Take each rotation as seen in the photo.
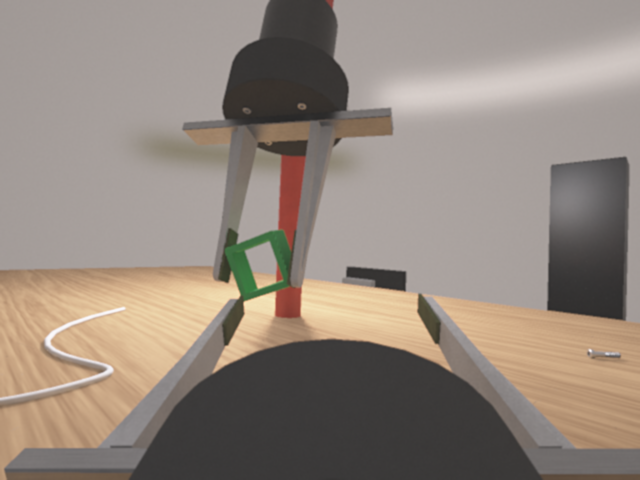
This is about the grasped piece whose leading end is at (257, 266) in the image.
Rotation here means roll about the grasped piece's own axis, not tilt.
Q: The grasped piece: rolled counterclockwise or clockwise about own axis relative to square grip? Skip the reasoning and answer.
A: Counterclockwise
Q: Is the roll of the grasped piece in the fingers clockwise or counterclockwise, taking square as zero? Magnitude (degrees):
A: Counterclockwise, 21 degrees
